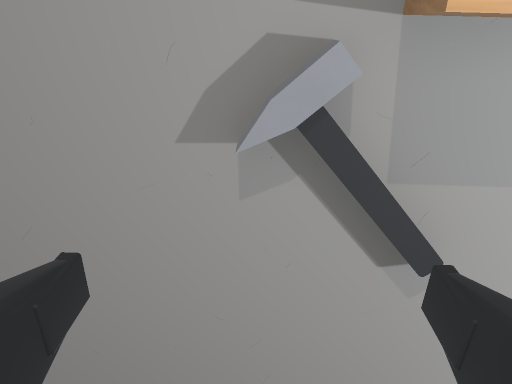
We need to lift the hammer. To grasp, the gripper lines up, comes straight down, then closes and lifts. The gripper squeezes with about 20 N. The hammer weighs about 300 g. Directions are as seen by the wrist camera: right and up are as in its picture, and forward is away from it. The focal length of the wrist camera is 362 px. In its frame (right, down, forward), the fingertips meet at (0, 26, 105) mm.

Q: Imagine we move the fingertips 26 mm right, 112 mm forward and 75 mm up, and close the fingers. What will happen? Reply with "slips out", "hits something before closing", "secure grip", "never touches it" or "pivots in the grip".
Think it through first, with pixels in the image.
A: Open fingertips: (216, 108) and (381, 113)
Their height above the table: 19 mm
Way in: clear.
The fingers overlap it by 3 mm from their tips.
Width at the pads: 41 mm
Once gripped, the pads press on it about 5° from head-on.
Weight: about 300 g
Center of mass: (308, 107), 14 mm horizontally from the middle of where it's gripped
The pads can hold that.
Answer: secure grip
